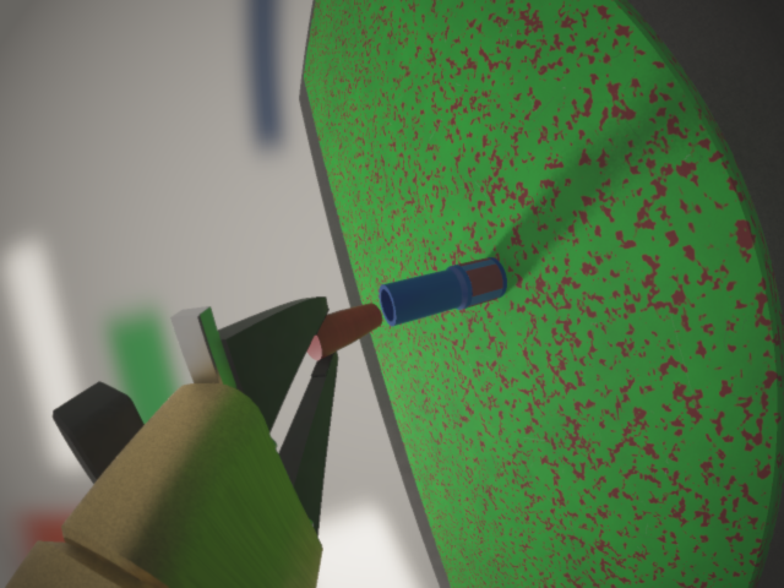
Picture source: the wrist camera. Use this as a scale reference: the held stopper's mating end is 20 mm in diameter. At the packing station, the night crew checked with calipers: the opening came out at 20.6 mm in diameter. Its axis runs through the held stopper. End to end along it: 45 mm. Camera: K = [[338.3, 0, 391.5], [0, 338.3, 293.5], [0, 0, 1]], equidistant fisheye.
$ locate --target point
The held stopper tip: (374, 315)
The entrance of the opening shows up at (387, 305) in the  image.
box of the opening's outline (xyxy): [380, 289, 393, 321]
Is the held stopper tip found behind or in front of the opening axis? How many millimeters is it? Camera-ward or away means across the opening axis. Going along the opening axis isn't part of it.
Unclear from this view: probably between 10.0 mm in front and 1.0 mm behind. A closer look or another angle would help.
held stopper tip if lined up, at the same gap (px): (371, 309)
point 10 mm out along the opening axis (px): (371, 309)
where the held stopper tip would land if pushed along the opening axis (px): (390, 310)
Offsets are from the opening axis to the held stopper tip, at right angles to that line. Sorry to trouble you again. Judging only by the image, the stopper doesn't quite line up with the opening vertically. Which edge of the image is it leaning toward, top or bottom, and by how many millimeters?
Bottom, 3.5 mm
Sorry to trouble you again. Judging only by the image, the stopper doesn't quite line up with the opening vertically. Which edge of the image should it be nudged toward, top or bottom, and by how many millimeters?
Top, 3.5 mm
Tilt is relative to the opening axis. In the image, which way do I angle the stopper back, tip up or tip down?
Tip down
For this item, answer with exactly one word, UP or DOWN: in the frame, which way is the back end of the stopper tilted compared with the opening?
DOWN
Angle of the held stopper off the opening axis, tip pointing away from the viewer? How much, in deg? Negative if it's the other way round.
20.5
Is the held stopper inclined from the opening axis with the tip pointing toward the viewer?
no
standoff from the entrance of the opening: 10.5 mm
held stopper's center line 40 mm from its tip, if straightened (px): (308, 331)
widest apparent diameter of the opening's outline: 33 px
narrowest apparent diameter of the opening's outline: 10 px
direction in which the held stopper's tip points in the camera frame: [0.71, -0.28, 0.64]
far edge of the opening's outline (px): (382, 306)
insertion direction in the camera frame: [0.92, -0.23, 0.33]
